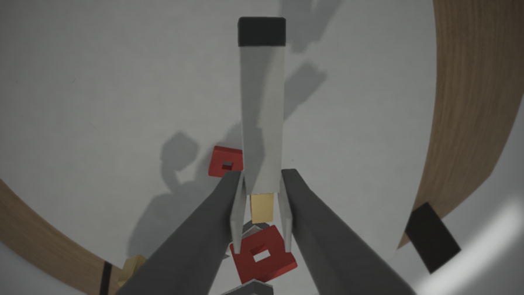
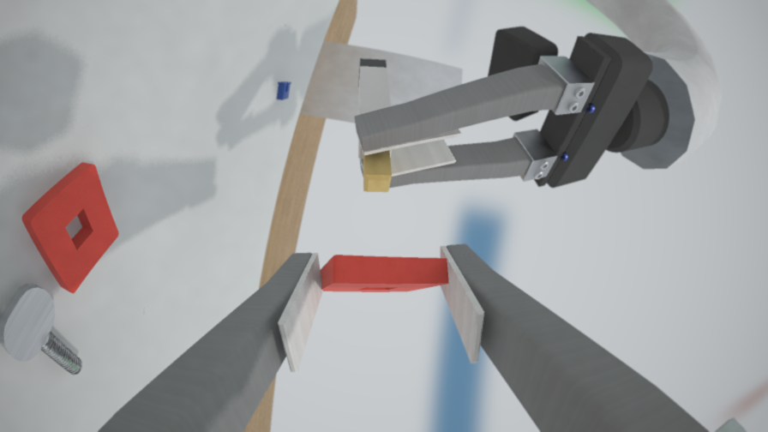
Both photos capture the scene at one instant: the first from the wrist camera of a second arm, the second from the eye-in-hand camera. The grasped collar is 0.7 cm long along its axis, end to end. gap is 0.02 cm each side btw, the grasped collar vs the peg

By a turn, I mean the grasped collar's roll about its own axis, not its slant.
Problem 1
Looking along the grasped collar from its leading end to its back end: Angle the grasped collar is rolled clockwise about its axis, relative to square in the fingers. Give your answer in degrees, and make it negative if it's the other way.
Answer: -18.7
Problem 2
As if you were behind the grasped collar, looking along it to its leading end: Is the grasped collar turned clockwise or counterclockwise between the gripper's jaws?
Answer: clockwise
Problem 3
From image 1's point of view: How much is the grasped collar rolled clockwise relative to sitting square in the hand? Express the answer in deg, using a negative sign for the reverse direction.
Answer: -18.7
